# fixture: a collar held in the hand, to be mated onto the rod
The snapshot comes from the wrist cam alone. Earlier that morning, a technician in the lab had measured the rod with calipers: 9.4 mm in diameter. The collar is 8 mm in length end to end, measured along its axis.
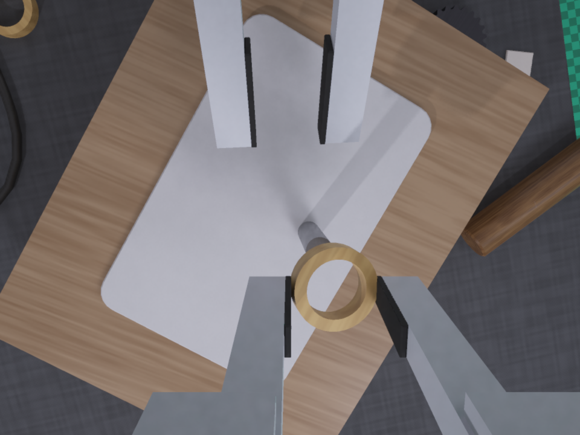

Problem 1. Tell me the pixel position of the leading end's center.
[330, 283]
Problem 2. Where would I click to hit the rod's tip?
[319, 250]
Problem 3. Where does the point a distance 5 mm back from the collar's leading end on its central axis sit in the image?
[334, 287]
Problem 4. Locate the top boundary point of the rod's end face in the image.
[319, 237]
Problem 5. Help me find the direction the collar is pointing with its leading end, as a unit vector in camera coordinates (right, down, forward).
[-0.21, -0.15, 0.97]
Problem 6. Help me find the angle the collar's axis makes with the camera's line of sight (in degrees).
23.4
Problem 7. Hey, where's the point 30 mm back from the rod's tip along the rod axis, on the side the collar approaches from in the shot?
[332, 271]
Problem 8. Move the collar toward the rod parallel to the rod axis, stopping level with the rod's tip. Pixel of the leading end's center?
[328, 280]
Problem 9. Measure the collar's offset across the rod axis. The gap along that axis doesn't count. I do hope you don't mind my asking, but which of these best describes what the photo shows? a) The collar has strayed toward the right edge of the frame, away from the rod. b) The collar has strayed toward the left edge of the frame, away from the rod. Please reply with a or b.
a
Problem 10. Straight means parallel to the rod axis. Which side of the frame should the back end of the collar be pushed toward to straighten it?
Left
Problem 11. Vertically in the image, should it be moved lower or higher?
Higher
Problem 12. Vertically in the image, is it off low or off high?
Low
